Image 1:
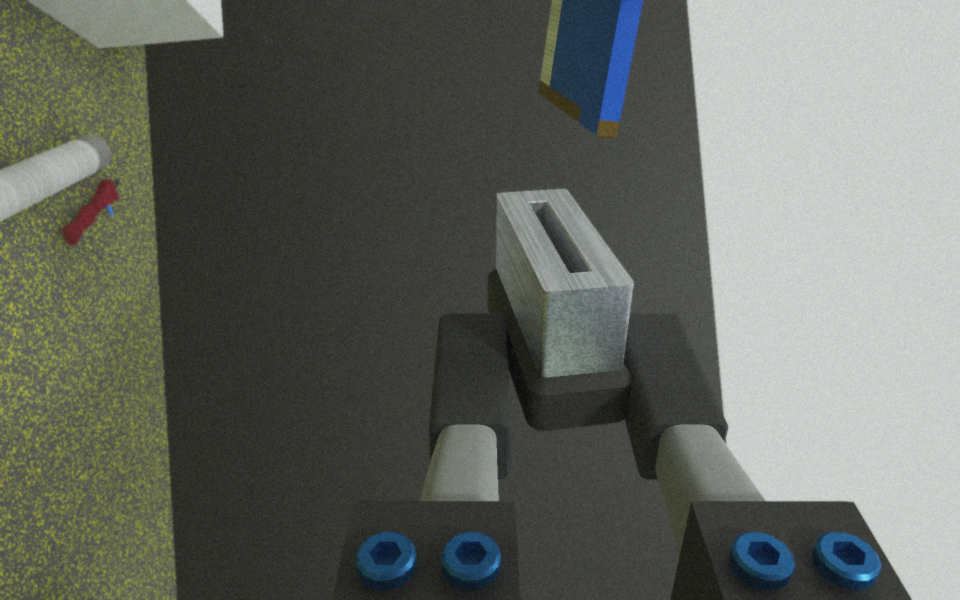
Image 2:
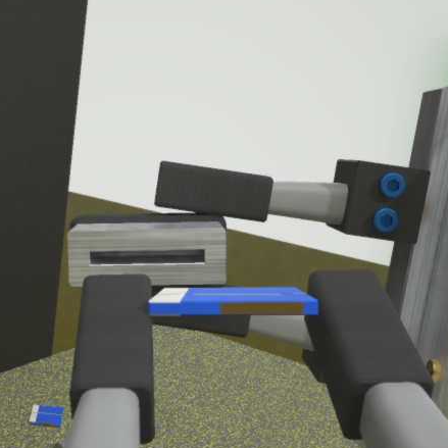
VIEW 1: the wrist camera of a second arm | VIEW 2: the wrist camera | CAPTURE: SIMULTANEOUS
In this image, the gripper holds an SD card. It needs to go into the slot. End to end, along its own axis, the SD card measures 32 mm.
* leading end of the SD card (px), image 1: [572, 113]
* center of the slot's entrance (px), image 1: [556, 232]
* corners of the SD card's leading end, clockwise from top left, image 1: [538, 94], [553, 95], [616, 139], [596, 137]
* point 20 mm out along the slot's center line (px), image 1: [564, 99]
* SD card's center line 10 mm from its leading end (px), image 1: [587, 21]
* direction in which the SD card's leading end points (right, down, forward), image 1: [-0.11, 0.90, 0.42]
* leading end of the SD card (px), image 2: [229, 293]
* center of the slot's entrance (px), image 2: [146, 257]
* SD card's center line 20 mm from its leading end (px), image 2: [231, 301]
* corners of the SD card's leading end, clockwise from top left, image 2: [165, 287], [294, 287], [294, 298], [165, 298]
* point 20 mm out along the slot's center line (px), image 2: [144, 272]
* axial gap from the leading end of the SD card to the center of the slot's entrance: 23 mm
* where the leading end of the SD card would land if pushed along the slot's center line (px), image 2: [219, 272]
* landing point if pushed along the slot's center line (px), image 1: [561, 285]
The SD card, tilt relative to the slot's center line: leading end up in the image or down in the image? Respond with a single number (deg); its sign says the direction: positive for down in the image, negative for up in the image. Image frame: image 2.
+7
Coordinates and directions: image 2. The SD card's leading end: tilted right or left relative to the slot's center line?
right
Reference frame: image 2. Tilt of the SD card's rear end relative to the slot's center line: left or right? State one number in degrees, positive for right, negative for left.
-4
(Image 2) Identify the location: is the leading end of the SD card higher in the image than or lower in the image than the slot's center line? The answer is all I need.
lower
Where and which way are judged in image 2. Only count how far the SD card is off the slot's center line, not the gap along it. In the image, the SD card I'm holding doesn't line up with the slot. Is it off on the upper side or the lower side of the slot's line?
lower
